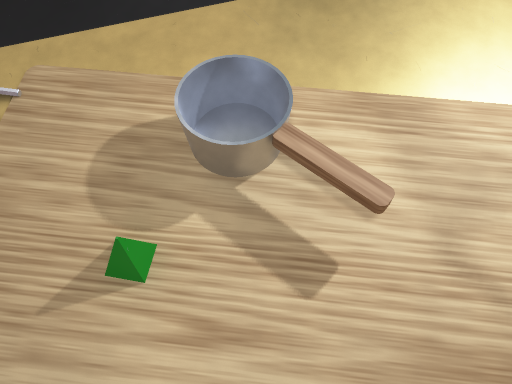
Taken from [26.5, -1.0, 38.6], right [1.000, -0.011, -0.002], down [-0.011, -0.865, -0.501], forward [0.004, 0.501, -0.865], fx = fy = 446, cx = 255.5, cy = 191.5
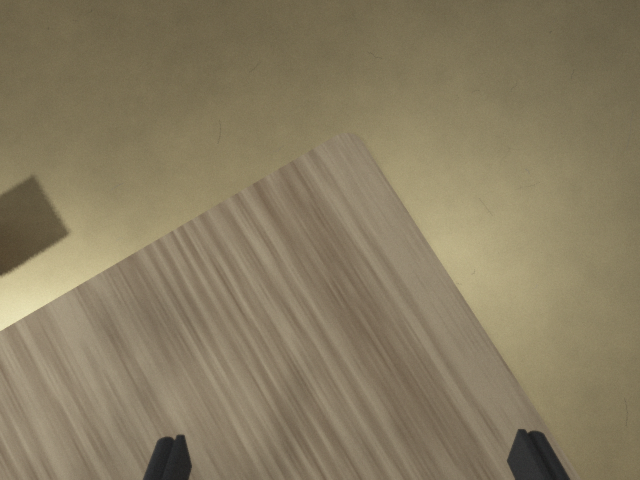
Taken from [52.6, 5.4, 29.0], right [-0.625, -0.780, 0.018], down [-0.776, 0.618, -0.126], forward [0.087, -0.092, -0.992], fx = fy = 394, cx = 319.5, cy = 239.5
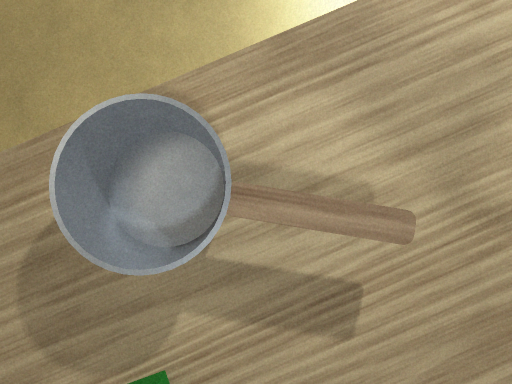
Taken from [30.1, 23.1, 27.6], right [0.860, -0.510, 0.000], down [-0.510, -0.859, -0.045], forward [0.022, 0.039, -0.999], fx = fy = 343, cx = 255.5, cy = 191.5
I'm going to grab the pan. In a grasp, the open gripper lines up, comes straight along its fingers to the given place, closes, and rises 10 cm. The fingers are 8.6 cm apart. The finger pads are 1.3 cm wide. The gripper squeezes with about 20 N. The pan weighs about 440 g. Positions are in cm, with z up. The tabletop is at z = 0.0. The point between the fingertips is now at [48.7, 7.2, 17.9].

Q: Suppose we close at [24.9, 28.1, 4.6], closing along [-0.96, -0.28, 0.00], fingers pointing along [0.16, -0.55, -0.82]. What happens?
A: A finger hits the pan on the way in.
